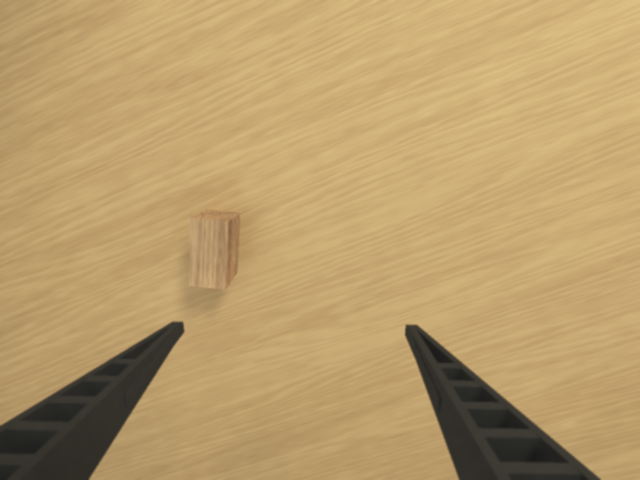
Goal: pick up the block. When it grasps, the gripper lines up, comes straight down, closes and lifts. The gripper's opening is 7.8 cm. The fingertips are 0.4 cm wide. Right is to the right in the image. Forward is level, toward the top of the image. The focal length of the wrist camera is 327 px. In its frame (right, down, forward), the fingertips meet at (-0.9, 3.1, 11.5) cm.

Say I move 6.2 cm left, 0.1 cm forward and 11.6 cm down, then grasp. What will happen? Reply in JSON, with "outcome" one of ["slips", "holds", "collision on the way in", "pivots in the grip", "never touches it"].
{"outcome": "holds"}
